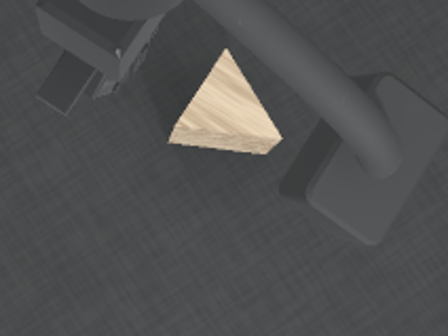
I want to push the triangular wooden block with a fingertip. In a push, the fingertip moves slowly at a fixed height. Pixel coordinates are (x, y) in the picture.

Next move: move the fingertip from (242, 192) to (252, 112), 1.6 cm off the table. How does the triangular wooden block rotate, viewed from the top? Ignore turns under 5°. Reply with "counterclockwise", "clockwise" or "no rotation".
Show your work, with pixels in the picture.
In the picture, it goes mostly up.
The center of mass is at (221, 113).
The push's line passes right of the center of mass.
Pushing up, right of the center of mass, turns it counterclockwise.
Answer: counterclockwise
